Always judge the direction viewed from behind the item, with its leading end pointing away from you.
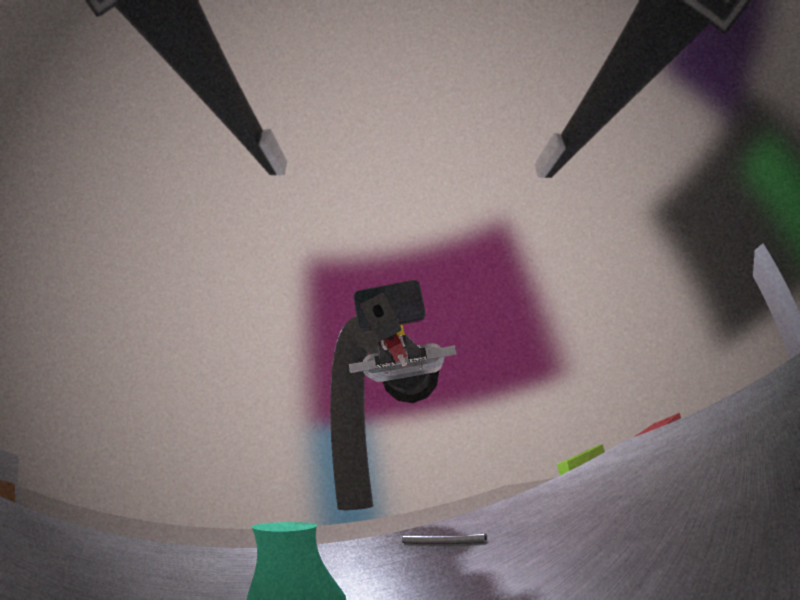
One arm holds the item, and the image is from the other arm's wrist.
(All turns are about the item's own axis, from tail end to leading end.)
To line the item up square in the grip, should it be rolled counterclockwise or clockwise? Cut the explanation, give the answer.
counterclockwise

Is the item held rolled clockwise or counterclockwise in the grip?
clockwise
